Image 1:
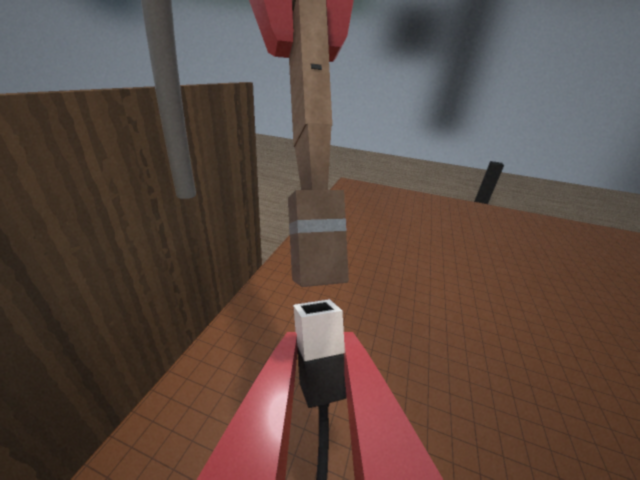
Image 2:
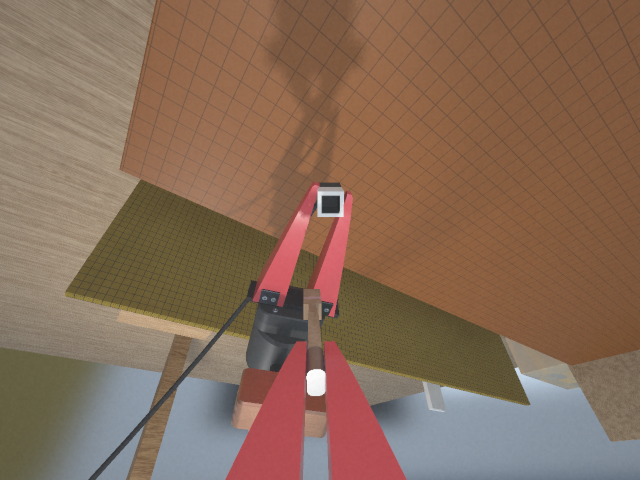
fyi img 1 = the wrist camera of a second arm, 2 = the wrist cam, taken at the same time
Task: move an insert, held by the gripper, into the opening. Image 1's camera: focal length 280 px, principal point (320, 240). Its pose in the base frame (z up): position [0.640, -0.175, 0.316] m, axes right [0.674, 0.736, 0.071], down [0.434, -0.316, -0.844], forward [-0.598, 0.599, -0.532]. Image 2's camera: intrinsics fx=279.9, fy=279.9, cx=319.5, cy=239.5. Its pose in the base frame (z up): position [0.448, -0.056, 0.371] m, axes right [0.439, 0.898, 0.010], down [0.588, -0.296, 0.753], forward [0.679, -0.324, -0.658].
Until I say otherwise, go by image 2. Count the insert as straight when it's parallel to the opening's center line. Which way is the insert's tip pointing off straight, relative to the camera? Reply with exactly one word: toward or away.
away
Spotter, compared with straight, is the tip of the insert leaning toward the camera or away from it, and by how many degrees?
Away from the camera, 5°
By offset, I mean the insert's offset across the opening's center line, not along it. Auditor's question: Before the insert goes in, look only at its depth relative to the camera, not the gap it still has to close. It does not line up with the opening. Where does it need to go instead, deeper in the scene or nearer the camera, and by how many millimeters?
Nearer the camera, 58.7 mm
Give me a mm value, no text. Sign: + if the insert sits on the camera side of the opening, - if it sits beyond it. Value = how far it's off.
-58.7
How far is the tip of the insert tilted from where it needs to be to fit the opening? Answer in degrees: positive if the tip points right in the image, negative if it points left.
-2°
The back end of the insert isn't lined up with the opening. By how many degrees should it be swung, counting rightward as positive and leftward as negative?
-2°
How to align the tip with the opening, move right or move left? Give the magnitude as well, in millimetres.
17.1 mm right
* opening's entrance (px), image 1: (316, 307)
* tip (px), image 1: (318, 282)
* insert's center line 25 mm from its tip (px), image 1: (313, 181)
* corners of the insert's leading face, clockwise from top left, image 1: (293, 281), (332, 277), (347, 282), (301, 287)
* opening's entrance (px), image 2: (330, 204)
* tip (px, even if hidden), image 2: (311, 296)
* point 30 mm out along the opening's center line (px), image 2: (333, 215)
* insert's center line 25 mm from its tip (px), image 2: (312, 314)
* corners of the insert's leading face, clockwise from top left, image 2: (303, 289), (319, 288), (319, 302), (304, 303)
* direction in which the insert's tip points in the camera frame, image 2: [-0.05, -0.27, 0.96]
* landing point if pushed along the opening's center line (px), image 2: (312, 278)
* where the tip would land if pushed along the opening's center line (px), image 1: (325, 384)
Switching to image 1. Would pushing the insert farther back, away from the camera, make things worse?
No
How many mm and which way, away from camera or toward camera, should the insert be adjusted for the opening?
61.1 mm away from the camera.
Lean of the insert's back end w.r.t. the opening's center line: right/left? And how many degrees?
1° right
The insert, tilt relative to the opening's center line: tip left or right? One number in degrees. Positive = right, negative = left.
-1
